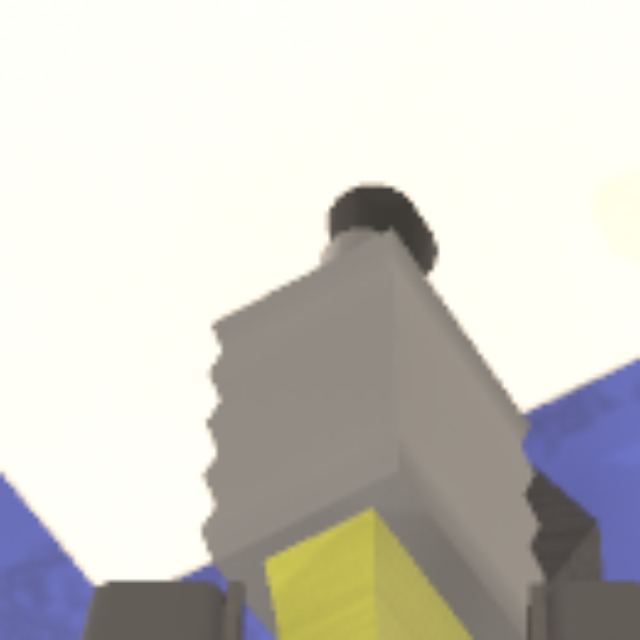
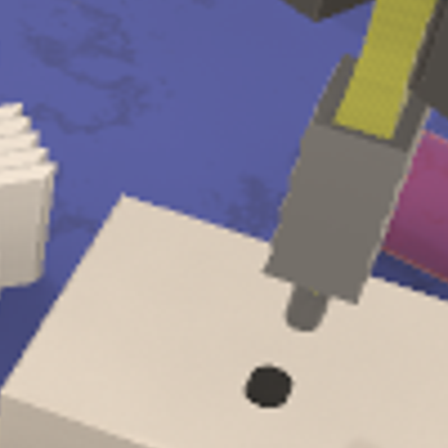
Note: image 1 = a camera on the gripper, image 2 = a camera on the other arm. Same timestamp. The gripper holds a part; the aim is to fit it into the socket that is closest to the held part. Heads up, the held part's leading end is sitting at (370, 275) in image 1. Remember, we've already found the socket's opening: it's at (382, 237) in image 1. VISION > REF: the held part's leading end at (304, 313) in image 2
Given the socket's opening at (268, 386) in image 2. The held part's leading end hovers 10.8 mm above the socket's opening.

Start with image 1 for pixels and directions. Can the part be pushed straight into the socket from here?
No. Move the part 0.8 mm right and 4.0 mm away from the camera. Then guide it straight in.

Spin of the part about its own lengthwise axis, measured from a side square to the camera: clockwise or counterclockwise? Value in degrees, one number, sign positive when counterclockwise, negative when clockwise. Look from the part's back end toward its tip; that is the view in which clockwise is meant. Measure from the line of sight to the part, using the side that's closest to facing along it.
30.2
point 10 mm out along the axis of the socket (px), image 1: (382, 322)
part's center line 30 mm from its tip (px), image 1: (377, 576)
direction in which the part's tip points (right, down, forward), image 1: [-0.02, -0.63, 0.77]
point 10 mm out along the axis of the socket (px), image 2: (285, 332)
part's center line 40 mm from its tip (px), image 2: (392, 47)
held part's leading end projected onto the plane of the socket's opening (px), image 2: (286, 372)
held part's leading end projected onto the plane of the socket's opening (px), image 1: (370, 184)

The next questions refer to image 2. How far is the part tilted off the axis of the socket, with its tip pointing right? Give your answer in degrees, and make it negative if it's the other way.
-0.4
